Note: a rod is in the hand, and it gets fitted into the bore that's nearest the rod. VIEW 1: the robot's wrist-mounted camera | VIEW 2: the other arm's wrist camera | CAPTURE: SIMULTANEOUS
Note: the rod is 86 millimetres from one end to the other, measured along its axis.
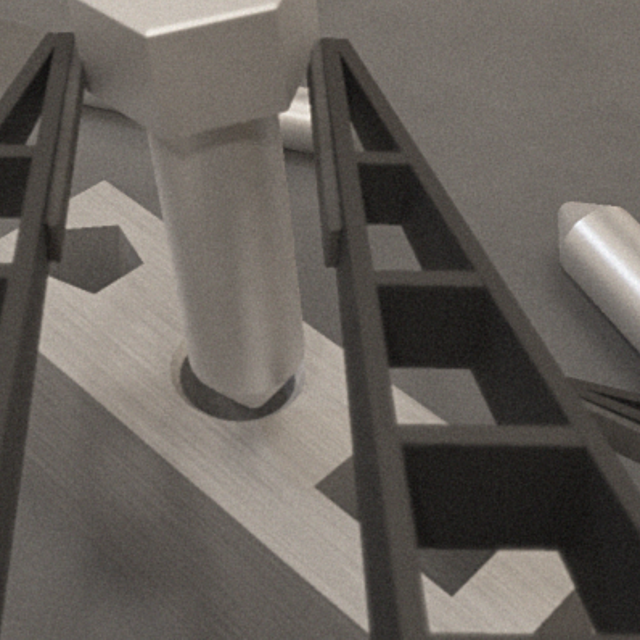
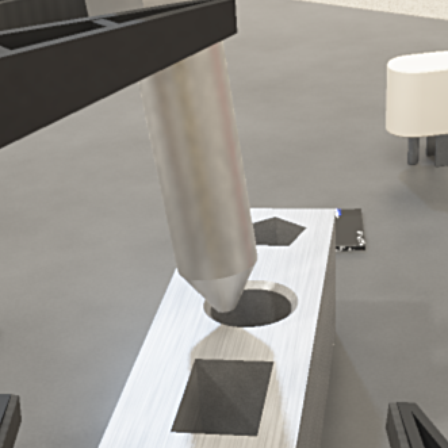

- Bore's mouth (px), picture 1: (237, 369)
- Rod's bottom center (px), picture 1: (253, 396)
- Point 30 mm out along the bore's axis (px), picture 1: (244, 238)
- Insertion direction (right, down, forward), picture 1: [-0.03, 0.84, 0.55]
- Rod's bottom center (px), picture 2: (225, 308)
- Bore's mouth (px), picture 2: (250, 302)
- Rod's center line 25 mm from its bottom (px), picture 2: (207, 208)
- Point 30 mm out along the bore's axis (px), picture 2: (243, 188)
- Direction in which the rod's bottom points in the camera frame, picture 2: [0.17, 0.86, 0.49]
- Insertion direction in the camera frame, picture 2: [0.07, 0.81, 0.58]
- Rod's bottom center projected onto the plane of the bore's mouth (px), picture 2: (226, 319)
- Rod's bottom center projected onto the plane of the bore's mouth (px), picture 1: (253, 409)

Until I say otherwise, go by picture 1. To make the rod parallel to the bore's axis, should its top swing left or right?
Right

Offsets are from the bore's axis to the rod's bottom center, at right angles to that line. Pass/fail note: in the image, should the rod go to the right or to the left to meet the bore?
To the left

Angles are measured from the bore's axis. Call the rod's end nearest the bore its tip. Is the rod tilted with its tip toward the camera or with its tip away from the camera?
It's tilted 2° with its tip away from the camera.

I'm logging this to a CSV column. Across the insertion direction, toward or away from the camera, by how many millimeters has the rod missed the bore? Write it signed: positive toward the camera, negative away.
9.0

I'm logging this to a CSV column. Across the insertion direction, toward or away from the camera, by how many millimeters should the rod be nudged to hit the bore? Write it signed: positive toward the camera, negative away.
-9.0

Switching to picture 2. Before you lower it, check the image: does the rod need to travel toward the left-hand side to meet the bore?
No

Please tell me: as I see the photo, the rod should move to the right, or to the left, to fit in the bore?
To the right

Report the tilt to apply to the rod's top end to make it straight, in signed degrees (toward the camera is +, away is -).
+6°

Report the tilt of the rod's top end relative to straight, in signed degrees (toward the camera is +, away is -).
-6°
